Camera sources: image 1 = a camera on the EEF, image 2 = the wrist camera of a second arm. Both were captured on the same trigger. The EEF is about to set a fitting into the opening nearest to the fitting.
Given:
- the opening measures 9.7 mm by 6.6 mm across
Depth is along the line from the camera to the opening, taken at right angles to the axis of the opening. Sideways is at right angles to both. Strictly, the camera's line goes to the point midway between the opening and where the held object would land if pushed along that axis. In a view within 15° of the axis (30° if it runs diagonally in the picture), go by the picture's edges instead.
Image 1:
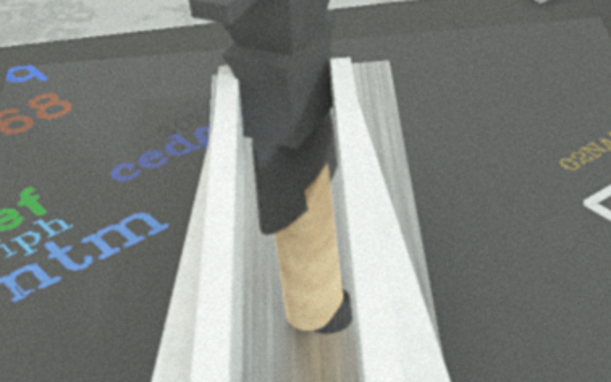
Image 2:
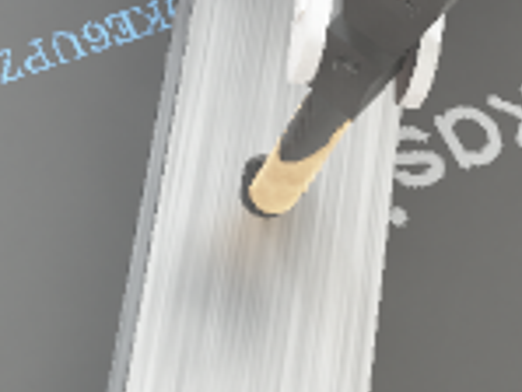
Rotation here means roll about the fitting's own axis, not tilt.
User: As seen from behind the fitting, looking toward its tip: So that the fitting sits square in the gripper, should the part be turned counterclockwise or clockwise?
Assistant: counterclockwise
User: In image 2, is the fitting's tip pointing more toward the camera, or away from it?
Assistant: away
